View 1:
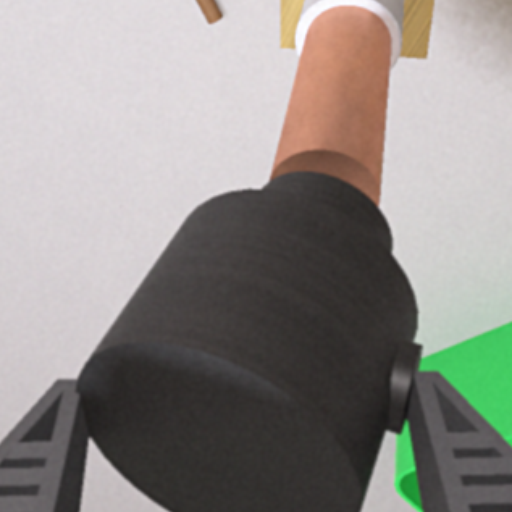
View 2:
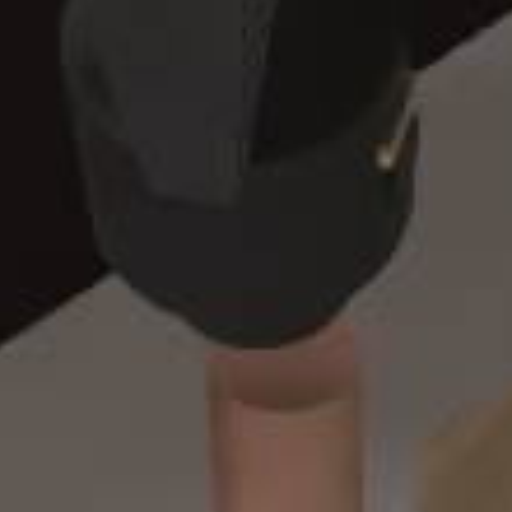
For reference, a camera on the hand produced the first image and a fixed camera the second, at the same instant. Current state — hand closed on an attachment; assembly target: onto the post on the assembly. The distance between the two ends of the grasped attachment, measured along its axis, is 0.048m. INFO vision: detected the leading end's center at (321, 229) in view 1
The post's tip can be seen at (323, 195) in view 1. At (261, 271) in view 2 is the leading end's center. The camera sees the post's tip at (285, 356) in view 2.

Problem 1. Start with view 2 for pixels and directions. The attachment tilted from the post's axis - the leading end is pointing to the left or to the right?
right
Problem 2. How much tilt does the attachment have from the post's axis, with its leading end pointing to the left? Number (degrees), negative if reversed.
-3
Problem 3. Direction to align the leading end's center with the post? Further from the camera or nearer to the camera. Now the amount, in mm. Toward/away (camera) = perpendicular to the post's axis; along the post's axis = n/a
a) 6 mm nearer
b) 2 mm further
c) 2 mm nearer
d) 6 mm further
c
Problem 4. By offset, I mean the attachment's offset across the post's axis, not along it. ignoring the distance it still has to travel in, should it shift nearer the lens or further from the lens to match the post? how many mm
nearer the lens, 2 mm
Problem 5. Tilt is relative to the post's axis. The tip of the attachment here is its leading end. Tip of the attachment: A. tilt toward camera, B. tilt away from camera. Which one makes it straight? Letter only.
A
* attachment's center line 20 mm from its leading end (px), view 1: (282, 309)
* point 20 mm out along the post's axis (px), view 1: (311, 268)
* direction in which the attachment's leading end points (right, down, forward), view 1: [0.38, -0.55, 0.74]
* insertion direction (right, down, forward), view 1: [0.17, -0.58, 0.79]
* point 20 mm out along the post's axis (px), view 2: (283, 243)
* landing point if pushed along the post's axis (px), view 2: (263, 347)
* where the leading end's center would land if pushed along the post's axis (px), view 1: (329, 181)
